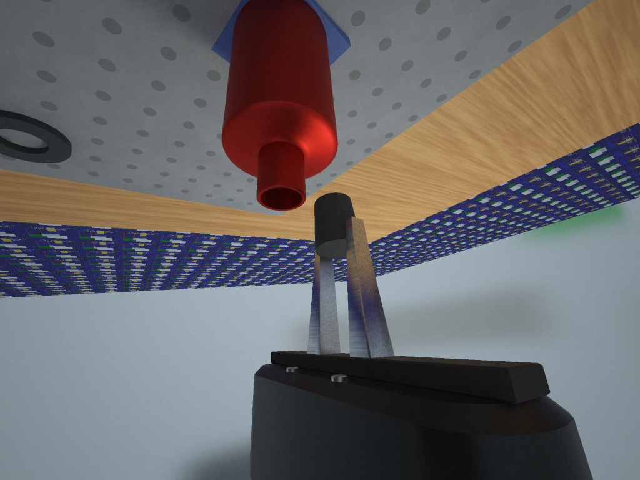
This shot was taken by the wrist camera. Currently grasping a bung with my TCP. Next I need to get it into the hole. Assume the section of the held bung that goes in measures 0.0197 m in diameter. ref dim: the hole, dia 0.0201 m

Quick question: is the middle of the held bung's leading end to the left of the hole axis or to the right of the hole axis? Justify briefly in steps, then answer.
Leading end at [332, 203], hole at [281, 199]
Gap along the axis ≈ 3.2 mm
Pushed straight in, it lands at [332, 197]
Its miss has a component of 50.7 px right
Scale that way ≈ 2.06 px/mm
Offset = 50.7 / 2.06 = 24.6 mm
Final answer: Right
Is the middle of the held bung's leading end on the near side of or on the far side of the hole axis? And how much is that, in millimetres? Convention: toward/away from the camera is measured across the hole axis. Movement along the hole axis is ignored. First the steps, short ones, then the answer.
Leading end at [332, 203], hole at [281, 199]
Gap along the axis ≈ 3.2 mm
Pushed straight in, it lands at [332, 197]
Its miss has a component of 0.3 px to the far side
Scale that way ≈ 1.08 px/mm
Offset = 0.3 / 1.08 = 0.3 mm
Final answer: 0.3 mm to the far side
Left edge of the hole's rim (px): [260, 200]
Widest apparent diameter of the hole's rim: 42 px
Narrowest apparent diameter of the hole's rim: 22 px
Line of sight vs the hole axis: 59°
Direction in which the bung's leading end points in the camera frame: [-0.09, -0.89, 0.44]
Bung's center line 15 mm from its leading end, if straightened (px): [335, 231]
